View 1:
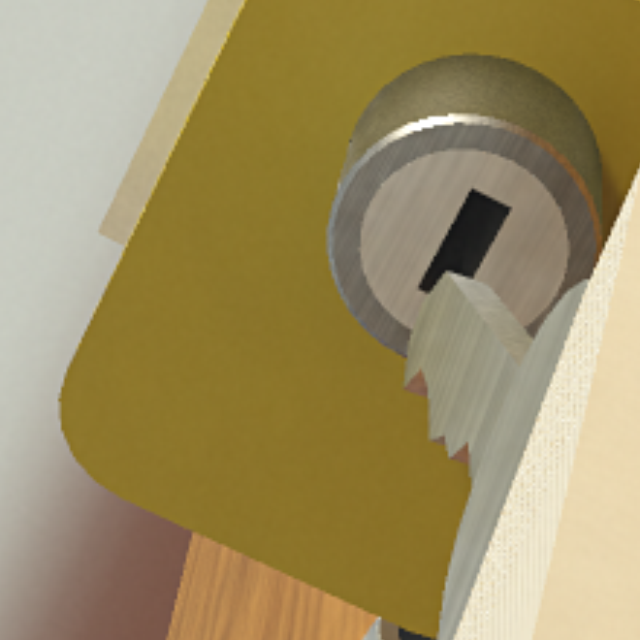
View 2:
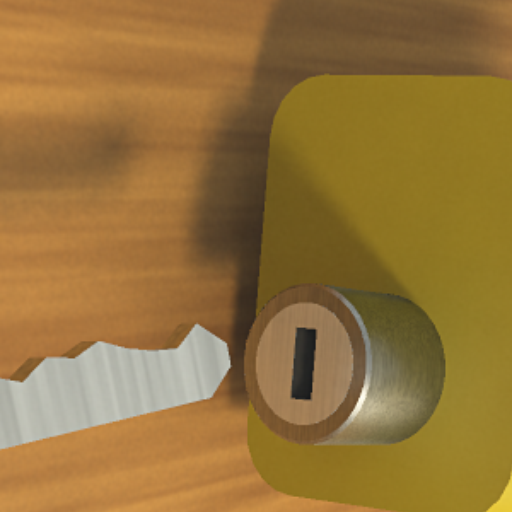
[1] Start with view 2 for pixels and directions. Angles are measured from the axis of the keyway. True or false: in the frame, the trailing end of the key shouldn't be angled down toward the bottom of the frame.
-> True

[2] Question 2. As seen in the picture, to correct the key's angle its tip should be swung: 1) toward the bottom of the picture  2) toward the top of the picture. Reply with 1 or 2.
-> 1

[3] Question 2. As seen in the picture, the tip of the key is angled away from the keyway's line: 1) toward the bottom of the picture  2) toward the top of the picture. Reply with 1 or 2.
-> 2

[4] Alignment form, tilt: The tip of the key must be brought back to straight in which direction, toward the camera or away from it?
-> The tip must be brought back 7° away from the camera.

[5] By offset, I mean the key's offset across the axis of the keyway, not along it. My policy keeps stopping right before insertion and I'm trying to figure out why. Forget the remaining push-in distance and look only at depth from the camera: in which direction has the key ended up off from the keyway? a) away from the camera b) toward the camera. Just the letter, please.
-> b

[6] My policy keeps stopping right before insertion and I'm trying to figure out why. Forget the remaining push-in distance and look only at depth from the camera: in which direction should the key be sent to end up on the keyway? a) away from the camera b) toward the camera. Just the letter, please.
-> a

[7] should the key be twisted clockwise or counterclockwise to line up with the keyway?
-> clockwise

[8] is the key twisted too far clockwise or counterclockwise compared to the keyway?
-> counterclockwise
